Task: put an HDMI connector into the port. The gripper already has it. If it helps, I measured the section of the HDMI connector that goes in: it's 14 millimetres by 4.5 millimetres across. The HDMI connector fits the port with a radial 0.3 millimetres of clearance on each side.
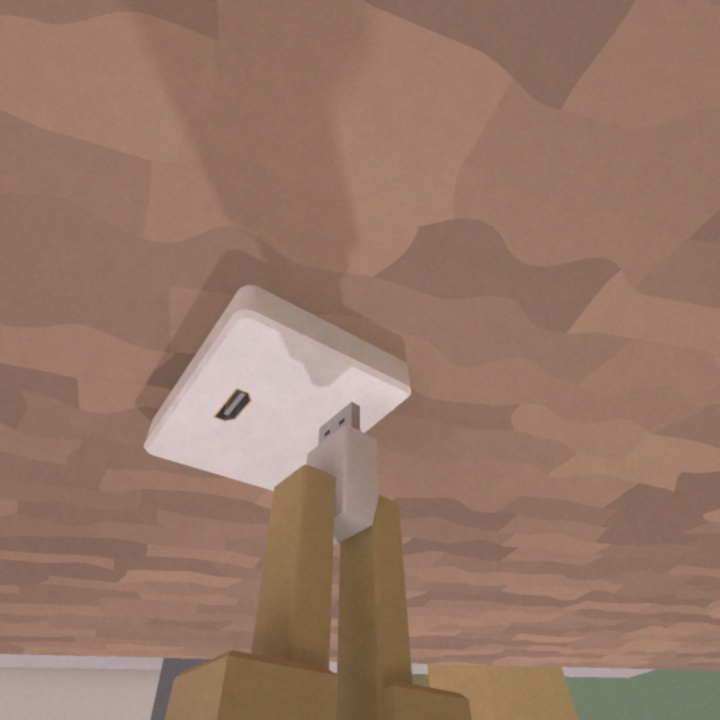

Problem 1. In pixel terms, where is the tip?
[341, 417]

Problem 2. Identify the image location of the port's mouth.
[234, 406]

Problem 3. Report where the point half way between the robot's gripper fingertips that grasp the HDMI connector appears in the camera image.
[338, 494]

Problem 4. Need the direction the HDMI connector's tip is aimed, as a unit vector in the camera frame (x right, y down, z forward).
[0.00, -0.70, 0.71]

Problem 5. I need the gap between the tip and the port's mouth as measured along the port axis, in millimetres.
8.2

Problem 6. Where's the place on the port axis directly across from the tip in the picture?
[229, 430]

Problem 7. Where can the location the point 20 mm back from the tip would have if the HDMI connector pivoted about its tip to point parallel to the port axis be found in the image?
[343, 486]

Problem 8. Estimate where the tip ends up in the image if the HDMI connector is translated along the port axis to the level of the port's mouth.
[341, 394]

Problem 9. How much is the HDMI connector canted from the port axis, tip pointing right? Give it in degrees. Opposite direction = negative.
+2

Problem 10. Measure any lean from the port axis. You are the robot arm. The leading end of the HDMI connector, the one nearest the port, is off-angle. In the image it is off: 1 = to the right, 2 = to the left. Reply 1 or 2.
1

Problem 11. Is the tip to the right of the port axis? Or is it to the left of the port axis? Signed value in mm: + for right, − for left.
+29.3

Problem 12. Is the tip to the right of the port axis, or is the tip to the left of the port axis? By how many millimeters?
29.3 mm right

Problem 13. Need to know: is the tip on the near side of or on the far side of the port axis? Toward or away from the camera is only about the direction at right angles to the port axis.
Near side

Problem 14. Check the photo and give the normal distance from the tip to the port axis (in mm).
30.6
